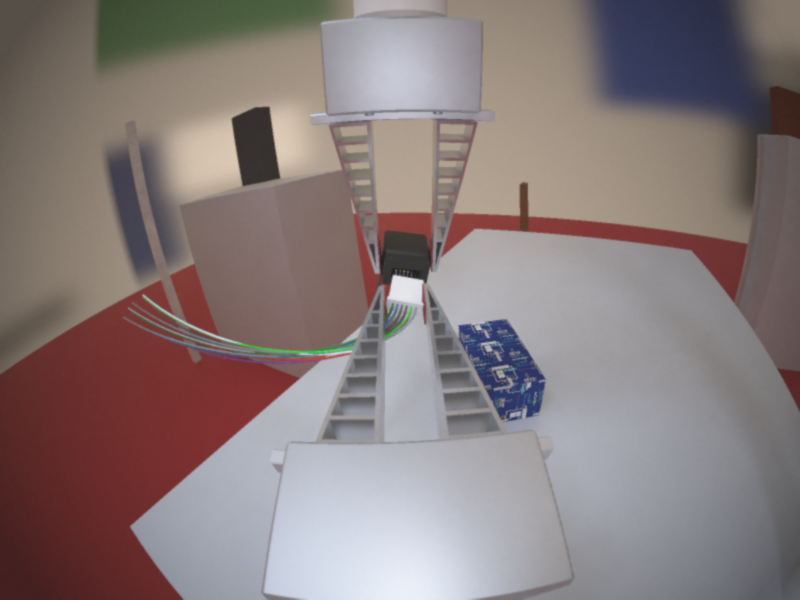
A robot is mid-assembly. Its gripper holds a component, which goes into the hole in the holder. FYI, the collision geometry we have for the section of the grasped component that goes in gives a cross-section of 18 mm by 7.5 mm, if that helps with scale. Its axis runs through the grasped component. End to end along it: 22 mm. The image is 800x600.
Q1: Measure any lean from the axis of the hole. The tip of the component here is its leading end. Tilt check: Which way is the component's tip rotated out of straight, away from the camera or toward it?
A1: The tip is rotated 4.9° toward the camera.

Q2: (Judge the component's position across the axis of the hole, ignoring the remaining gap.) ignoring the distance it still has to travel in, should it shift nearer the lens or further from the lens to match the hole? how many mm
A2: further from the lens, 4.4 mm

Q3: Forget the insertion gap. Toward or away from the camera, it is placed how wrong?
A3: Too much toward the camera

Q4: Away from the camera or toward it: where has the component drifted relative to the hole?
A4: Toward it

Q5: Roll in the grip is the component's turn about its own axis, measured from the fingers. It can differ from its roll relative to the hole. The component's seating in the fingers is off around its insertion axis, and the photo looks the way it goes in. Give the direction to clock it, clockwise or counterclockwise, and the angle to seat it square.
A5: counterclockwise, 11.2°

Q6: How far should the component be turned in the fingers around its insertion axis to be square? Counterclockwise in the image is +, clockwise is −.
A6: 11.2°

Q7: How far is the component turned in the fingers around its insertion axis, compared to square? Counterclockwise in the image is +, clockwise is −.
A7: -11.2°

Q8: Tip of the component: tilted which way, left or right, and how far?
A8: 7.4° to the right

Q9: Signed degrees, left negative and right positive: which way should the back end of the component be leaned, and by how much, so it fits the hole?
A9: +7.4°
